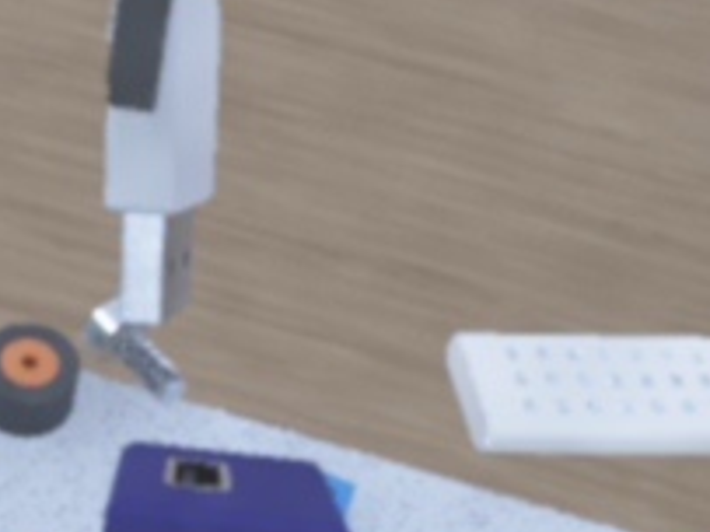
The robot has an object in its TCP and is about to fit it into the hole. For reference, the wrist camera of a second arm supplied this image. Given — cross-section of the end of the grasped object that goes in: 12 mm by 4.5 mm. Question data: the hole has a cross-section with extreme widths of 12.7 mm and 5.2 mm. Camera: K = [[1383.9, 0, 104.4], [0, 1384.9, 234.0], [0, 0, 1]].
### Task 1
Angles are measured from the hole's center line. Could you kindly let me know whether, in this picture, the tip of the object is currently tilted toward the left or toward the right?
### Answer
The tip is tilted toward the right.
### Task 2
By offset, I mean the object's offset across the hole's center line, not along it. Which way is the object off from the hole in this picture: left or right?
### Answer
left
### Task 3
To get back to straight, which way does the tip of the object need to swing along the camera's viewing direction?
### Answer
Toward the camera
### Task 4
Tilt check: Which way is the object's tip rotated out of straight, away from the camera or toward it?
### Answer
The tip is rotated 7° away from the camera.
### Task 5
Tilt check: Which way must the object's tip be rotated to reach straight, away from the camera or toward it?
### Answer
The tip must be rotated 7° toward the camera.
